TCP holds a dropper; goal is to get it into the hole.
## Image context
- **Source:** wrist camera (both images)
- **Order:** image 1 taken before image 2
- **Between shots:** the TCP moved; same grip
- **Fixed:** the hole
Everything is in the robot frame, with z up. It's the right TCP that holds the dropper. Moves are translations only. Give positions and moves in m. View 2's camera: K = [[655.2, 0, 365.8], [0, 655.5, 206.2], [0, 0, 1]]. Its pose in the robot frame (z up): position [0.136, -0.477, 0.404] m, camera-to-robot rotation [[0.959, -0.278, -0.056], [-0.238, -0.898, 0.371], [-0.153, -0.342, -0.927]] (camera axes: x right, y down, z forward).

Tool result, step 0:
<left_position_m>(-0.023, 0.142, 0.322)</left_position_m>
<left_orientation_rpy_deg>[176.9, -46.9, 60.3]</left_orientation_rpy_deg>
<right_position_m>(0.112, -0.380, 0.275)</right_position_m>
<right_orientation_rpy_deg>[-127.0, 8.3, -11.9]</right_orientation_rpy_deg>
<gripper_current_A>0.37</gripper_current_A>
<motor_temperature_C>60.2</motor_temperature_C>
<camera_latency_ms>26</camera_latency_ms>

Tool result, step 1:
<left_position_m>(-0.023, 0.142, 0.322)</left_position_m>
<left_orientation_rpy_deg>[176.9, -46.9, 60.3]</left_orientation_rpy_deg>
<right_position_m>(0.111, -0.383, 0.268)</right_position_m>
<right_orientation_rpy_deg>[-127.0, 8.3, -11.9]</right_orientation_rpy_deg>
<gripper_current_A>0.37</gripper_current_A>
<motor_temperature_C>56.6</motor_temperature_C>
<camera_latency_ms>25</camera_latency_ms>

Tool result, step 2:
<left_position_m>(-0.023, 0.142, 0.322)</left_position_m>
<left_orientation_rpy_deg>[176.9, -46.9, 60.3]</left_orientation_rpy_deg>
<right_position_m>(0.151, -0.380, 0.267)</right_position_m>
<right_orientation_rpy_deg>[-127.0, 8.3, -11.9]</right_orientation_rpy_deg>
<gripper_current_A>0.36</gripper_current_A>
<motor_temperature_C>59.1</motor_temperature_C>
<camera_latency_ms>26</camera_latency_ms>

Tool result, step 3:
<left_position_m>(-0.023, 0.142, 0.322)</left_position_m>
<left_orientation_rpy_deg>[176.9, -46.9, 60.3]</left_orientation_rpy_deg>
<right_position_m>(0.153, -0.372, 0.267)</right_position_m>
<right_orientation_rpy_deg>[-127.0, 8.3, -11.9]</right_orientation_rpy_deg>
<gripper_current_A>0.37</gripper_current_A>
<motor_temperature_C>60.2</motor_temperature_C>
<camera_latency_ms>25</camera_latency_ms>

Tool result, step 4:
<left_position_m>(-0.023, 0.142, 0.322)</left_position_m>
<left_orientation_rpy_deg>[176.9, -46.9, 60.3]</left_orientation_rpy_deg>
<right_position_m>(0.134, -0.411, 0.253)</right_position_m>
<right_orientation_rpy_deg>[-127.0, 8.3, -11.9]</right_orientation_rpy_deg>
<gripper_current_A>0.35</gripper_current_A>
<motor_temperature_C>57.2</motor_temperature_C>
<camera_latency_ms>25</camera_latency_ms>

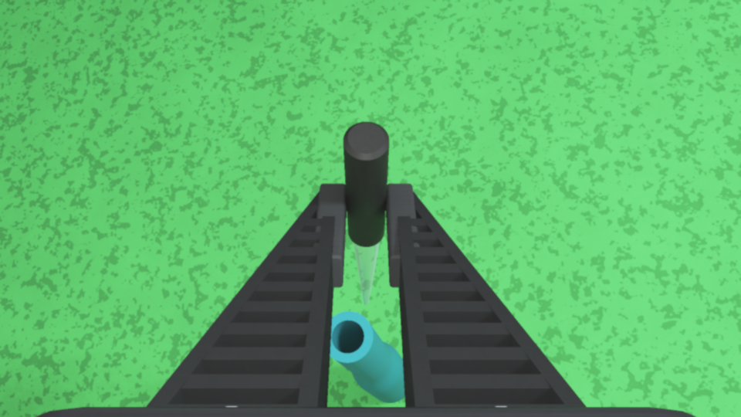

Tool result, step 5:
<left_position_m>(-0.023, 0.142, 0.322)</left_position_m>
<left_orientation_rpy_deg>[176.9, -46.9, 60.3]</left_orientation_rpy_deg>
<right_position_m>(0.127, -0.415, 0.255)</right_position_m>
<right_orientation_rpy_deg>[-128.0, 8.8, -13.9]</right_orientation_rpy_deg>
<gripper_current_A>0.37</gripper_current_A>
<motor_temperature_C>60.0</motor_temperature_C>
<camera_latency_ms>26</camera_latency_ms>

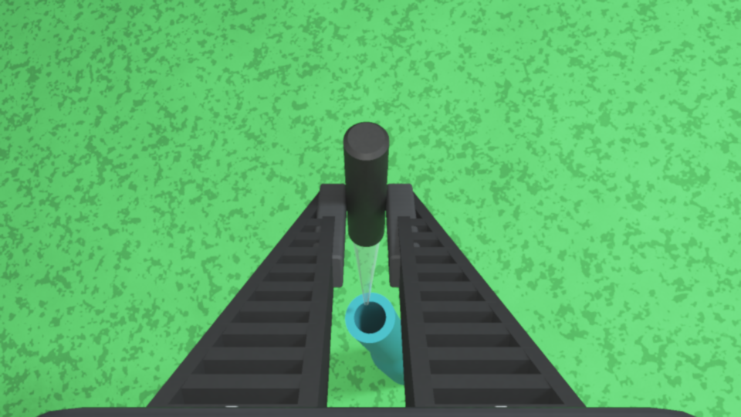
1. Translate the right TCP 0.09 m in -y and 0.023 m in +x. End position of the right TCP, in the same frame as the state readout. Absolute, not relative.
(0.150, -0.505, 0.255)
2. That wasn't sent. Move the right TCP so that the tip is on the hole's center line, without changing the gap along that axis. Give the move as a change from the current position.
(-0.001, -0.004, 0.000)
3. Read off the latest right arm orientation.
[-128.0, 8.8, -13.9]
